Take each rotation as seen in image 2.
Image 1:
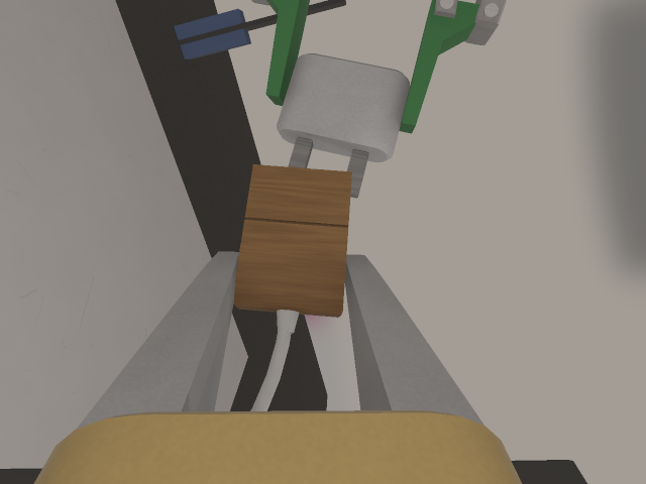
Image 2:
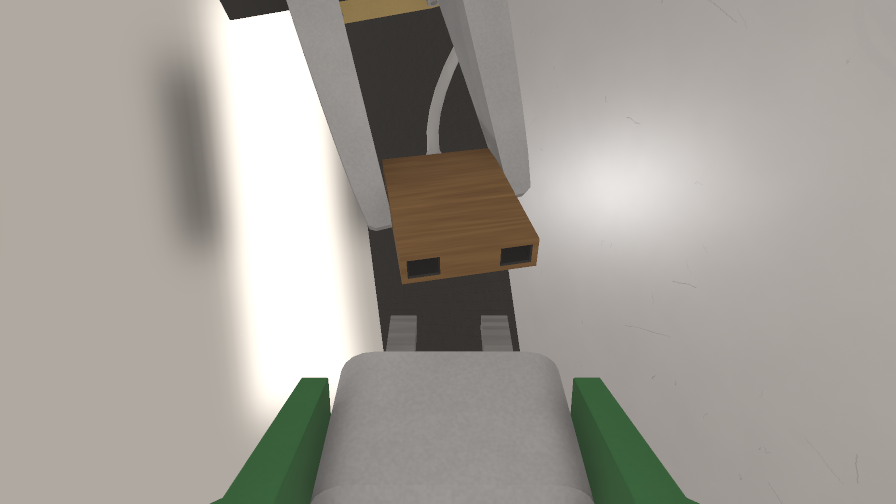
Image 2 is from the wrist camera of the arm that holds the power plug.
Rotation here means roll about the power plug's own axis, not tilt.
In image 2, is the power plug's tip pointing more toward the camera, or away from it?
Away
